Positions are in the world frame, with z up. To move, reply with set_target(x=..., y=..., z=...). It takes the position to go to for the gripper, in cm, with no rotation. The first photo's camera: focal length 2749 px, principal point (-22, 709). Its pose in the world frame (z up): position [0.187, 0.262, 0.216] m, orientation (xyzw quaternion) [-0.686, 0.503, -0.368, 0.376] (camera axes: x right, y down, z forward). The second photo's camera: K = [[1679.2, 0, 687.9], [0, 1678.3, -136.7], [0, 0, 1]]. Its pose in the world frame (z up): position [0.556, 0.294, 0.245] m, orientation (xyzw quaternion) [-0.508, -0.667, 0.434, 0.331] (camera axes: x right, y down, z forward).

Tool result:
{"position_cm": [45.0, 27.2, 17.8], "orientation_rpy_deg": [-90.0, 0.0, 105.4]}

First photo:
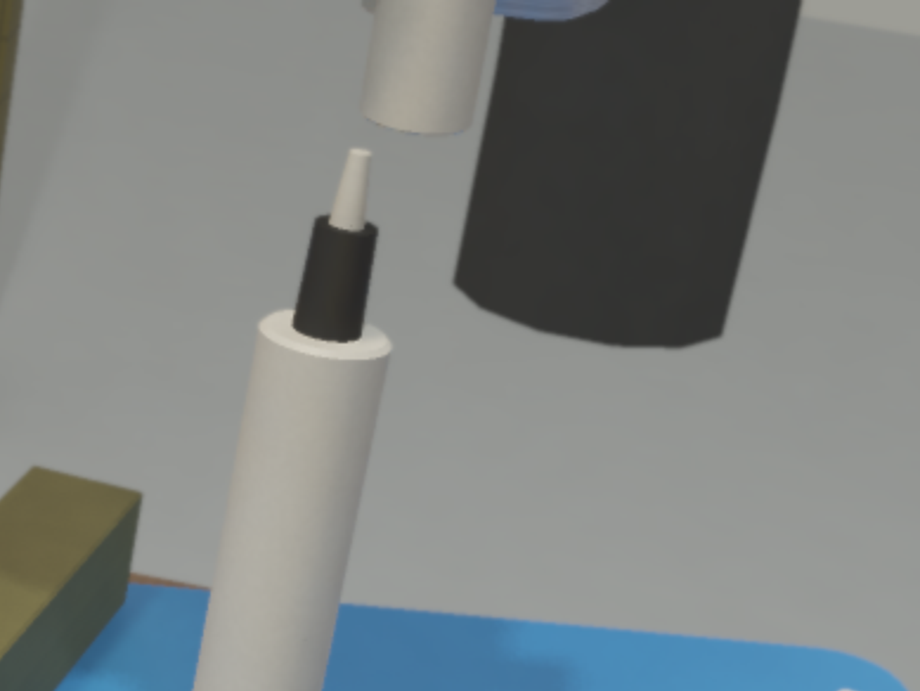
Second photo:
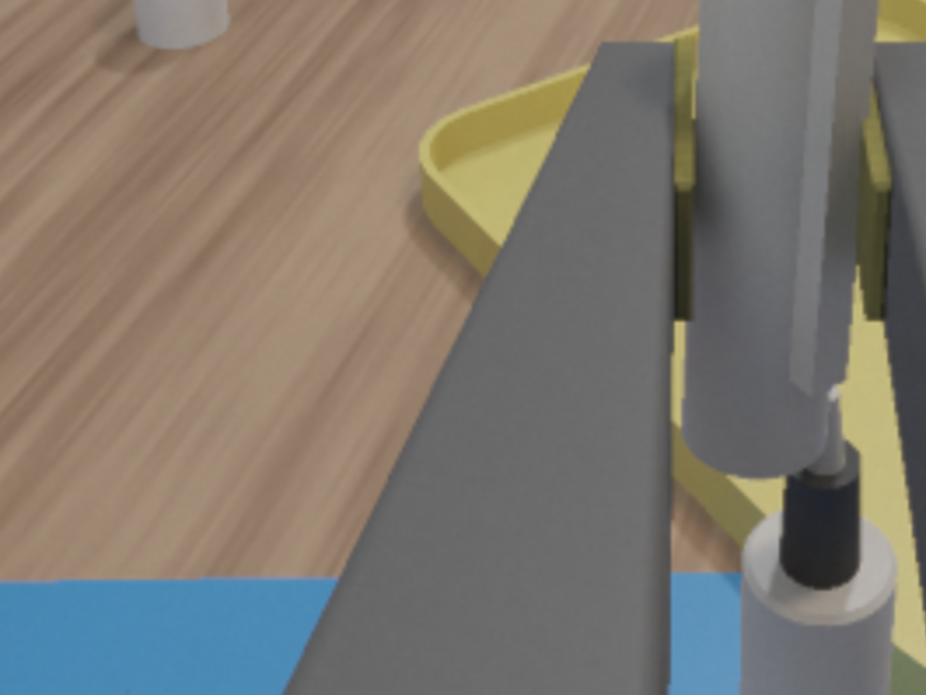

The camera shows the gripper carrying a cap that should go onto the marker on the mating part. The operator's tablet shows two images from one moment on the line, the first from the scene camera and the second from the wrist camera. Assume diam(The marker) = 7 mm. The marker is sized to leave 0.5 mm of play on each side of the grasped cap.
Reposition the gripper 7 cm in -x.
set_target(x=38.0, y=27.2, z=17.8)
